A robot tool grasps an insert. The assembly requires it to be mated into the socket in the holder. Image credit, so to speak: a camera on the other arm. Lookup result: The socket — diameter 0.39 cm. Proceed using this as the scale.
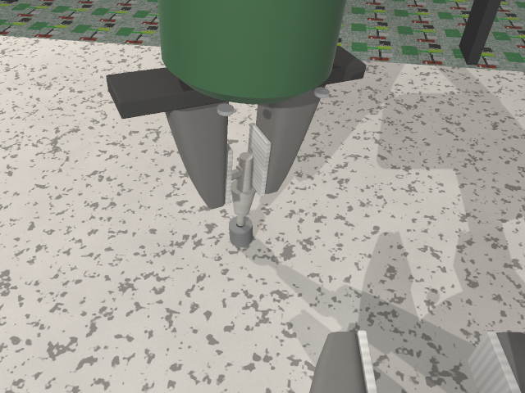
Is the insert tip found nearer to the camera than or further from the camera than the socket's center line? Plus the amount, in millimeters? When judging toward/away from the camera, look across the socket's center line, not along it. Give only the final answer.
0 mm

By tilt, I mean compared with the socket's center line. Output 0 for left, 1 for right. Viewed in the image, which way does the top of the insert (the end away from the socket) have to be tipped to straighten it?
0

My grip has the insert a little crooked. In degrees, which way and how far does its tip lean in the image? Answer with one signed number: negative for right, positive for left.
5.2°
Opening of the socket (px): (240, 224)
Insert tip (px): (240, 223)
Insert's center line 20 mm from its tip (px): (243, 191)
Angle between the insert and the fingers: 0.0°
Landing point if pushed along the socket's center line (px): (240, 224)
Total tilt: 5.4°
